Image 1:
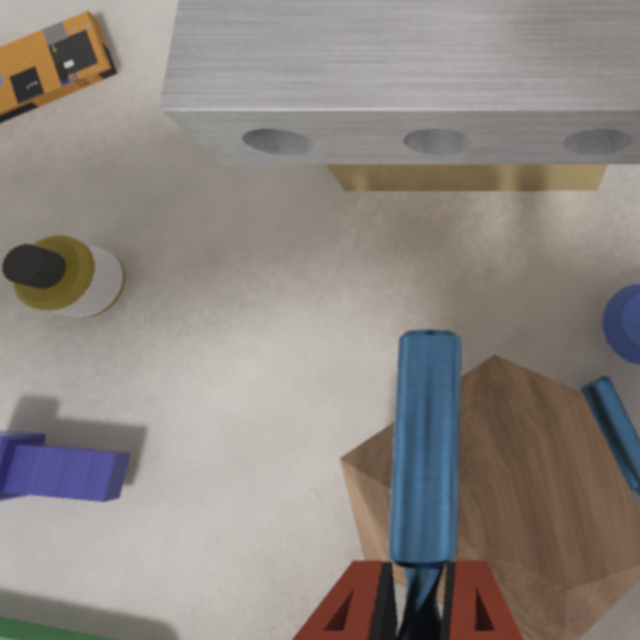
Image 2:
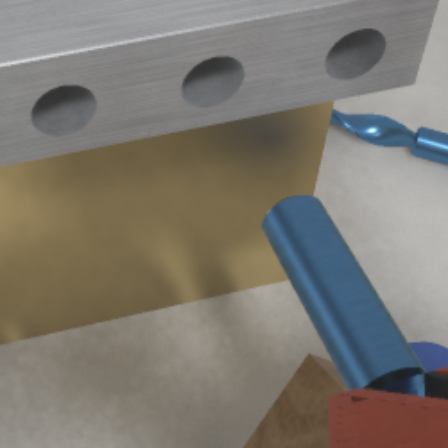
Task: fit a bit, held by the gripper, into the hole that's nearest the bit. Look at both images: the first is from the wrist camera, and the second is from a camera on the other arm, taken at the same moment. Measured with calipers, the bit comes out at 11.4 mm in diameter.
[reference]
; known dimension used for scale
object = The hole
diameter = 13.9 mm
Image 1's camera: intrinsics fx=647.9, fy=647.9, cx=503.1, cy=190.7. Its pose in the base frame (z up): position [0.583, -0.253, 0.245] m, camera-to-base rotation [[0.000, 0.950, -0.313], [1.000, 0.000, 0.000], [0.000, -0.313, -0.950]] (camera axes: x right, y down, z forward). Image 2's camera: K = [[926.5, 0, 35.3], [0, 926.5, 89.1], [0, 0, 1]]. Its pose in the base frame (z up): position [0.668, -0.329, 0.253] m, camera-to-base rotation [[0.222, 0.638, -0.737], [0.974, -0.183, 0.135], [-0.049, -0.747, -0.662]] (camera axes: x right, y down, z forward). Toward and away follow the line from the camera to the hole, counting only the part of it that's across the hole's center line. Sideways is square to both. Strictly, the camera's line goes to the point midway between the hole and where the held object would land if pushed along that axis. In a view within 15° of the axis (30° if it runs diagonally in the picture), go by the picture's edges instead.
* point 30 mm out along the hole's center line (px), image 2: (271, 184)
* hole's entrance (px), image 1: (438, 142)
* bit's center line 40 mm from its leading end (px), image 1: (421, 582)
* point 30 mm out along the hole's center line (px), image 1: (433, 290)
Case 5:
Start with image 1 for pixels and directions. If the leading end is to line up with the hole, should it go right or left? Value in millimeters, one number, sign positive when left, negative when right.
-0.2
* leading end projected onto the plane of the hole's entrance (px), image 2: (212, 79)
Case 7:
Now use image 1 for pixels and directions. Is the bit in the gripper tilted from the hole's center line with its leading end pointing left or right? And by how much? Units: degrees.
0.0 deg
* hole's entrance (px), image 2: (213, 82)
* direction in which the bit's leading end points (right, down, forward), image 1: [0.00, -0.95, 0.31]
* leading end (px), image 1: (430, 332)
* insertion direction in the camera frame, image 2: [-0.22, -0.64, 0.74]
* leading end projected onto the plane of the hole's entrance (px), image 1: (437, 140)
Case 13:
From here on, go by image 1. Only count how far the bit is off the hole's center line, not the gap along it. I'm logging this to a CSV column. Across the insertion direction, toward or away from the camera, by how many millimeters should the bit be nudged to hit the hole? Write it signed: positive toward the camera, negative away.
-0.8
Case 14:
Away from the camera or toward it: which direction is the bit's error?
Toward the camera.
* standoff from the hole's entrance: 37.7 mm
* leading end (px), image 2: (289, 212)
